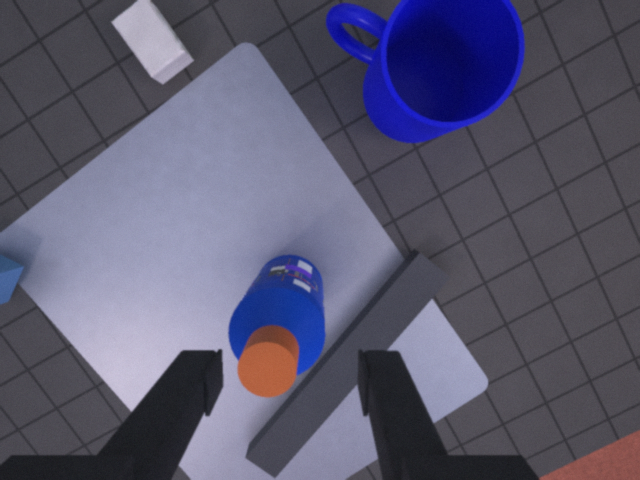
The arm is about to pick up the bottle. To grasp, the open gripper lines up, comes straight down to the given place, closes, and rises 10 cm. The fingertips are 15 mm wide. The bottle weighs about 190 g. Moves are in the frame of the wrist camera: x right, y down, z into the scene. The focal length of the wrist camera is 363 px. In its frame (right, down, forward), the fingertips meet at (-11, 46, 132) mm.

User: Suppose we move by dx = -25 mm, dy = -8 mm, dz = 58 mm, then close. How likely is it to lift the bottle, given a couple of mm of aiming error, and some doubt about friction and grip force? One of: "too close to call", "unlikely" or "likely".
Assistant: unlikely

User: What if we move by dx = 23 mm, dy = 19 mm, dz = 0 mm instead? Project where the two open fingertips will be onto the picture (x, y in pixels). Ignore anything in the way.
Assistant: (287, 420) and (421, 420)

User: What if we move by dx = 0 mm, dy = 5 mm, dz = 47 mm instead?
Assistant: (248, 343) and (347, 343)

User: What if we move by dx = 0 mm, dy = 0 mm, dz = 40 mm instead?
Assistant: (245, 337) and (349, 338)

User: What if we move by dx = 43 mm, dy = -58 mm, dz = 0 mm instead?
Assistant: (341, 206) and (475, 207)

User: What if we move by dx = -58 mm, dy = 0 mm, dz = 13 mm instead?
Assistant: (87, 355) and (210, 355)

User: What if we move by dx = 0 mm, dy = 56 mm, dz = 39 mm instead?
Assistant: (245, 456) and (349, 456)

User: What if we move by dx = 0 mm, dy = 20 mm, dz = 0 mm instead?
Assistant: (223, 421) and (357, 421)
